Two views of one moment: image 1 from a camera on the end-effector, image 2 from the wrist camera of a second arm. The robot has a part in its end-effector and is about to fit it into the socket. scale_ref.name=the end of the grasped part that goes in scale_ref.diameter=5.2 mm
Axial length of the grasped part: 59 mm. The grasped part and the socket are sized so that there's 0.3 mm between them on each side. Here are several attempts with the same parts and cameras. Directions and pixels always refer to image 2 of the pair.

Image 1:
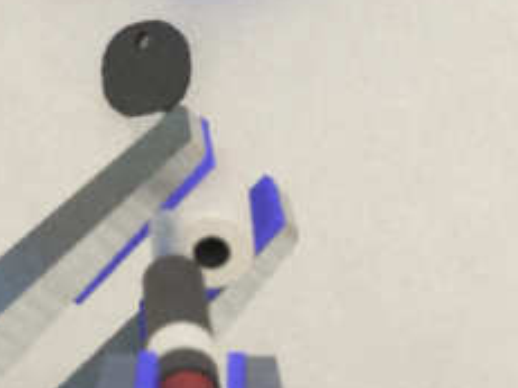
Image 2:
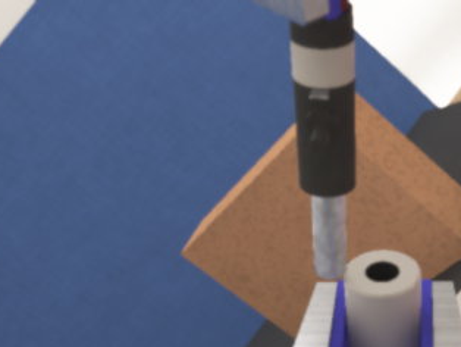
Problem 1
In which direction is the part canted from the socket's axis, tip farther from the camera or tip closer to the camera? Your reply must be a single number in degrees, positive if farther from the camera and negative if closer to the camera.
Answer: -2.0
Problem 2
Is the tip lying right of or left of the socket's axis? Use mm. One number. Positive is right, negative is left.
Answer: -8.4
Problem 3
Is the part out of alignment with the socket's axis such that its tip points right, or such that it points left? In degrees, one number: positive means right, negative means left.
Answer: -2.5
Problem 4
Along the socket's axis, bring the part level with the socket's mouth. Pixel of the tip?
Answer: (331, 274)

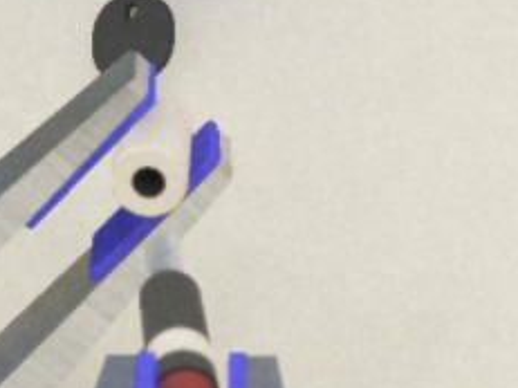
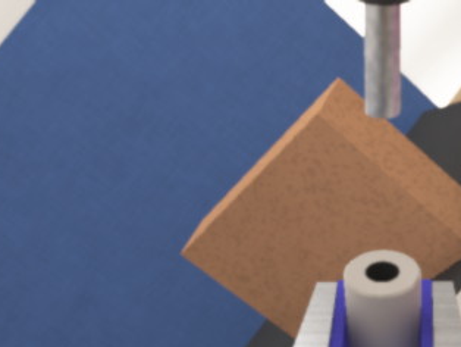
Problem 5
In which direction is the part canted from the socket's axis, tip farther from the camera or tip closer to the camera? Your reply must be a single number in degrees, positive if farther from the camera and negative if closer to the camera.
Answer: -8.0
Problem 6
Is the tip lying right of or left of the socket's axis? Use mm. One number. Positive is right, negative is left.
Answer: 1.0
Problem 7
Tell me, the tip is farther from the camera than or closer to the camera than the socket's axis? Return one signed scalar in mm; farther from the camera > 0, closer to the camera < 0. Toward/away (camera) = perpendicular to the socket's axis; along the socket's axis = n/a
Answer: 4.4
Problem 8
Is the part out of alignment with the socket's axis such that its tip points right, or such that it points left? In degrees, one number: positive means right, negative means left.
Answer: -2.0
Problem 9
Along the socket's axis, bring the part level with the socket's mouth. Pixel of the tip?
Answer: (387, 255)

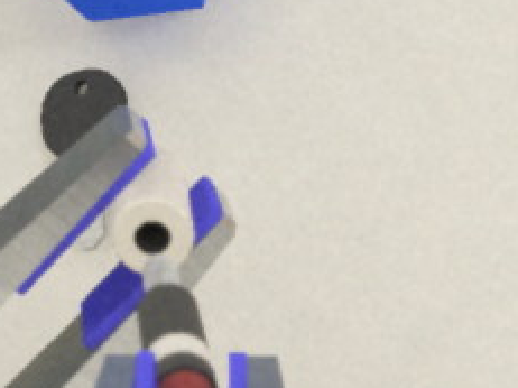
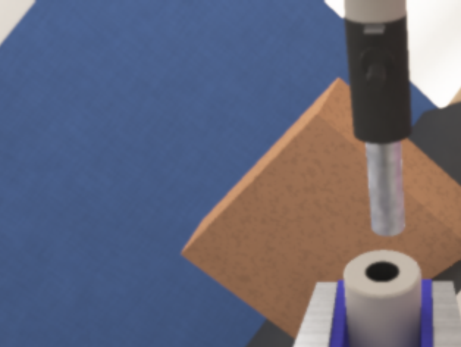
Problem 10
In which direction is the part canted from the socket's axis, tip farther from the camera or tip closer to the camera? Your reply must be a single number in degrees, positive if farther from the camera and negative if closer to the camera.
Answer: -4.5
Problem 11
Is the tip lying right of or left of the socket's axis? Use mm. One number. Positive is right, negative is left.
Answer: 1.3
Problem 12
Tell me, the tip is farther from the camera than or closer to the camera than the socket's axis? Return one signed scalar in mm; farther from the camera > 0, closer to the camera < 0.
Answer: -0.4
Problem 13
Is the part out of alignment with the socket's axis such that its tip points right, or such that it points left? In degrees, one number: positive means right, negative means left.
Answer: 1.2
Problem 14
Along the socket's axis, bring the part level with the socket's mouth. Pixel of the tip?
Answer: (389, 272)

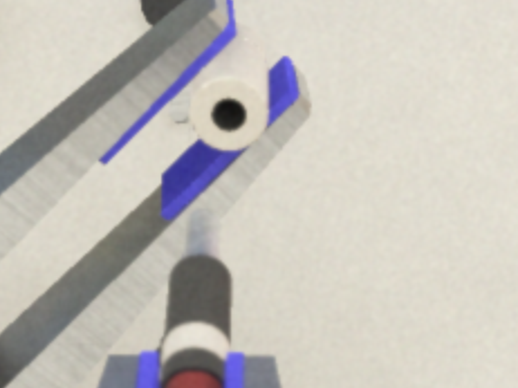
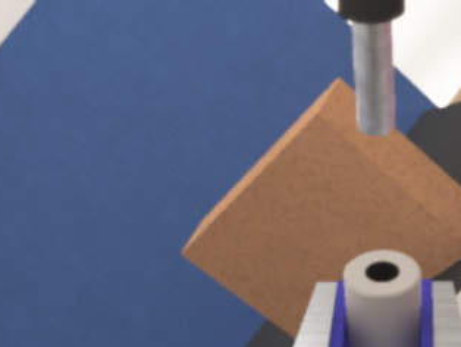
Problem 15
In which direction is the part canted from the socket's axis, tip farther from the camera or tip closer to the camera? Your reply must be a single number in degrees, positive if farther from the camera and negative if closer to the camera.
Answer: 0.0
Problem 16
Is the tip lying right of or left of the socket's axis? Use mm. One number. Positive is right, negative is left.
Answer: 0.0
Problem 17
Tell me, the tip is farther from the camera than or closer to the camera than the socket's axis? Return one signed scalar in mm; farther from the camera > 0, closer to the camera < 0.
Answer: -5.0
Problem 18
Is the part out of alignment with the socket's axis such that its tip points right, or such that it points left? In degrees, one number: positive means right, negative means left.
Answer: 0.0
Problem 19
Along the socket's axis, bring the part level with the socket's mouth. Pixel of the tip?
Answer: (383, 290)

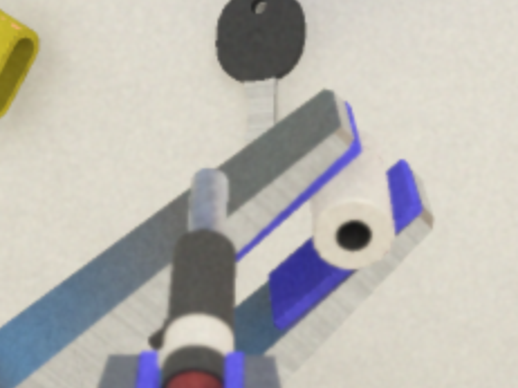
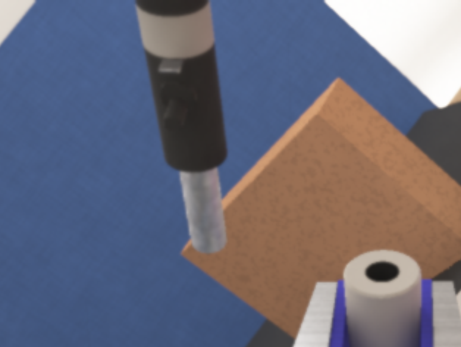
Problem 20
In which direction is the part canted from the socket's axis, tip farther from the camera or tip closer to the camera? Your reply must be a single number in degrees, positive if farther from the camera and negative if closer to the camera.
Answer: 5.9
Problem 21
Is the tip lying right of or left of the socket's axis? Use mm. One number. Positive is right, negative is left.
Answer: -26.5
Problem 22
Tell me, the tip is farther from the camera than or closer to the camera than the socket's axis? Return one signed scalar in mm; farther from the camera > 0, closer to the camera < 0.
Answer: -0.8
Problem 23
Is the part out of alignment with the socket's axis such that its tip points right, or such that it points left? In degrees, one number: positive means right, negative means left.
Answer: -2.9
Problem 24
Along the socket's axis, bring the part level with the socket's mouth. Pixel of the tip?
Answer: (219, 292)

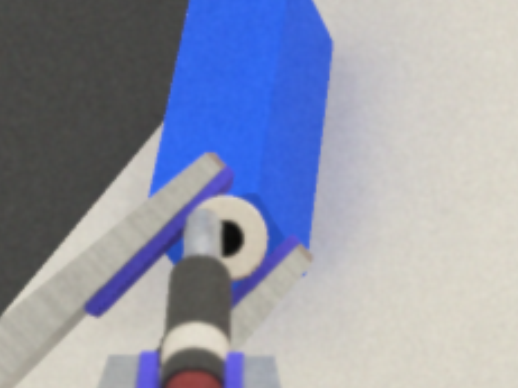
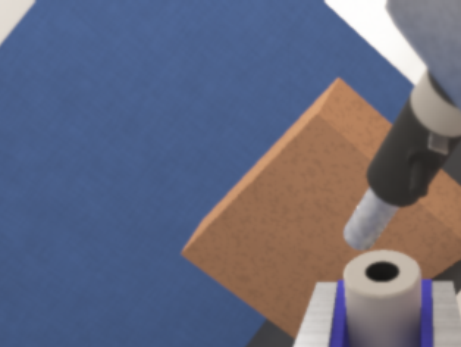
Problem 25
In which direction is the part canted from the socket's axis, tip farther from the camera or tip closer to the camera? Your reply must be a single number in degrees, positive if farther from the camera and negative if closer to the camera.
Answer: 24.5
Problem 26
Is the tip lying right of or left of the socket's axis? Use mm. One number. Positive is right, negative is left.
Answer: -3.5
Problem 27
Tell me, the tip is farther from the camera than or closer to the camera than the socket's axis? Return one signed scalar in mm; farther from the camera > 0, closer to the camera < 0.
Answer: -0.6
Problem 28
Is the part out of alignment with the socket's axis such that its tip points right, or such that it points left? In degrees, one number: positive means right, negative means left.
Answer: -20.7
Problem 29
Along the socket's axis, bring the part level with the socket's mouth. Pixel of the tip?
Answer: (361, 274)
